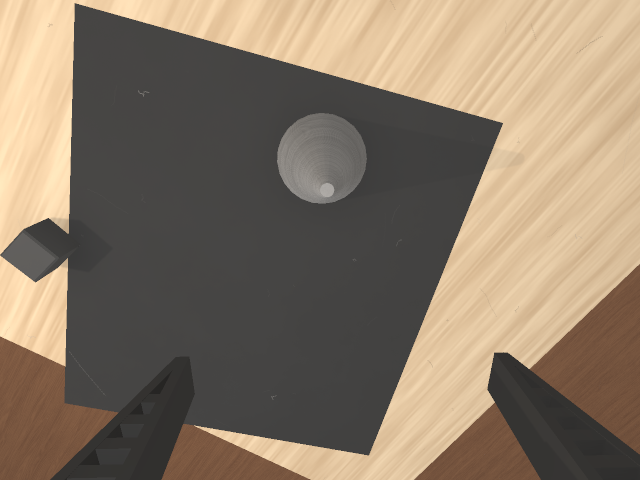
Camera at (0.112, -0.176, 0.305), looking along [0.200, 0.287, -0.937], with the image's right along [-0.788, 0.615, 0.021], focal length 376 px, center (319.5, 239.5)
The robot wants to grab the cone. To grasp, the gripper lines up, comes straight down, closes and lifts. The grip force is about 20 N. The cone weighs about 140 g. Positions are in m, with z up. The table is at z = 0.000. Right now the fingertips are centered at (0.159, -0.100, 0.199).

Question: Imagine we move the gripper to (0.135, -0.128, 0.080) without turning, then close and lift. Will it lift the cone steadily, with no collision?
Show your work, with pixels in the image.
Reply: Open fingertips: (245, 191) and (416, 190)
Their height above the table: 0.080 m
Way in: clear.
The fingers overlap it by 0.027 m from their tips.
Width at the pads: 0.024 m
Once gripped, the pads press on it about 15° from head-on.
Weight: about 140 g
Center of mass: (323, 166), 0.005 m horizontally from the middle of where it's gripped
The pads can hold that.
Answer: Yes.
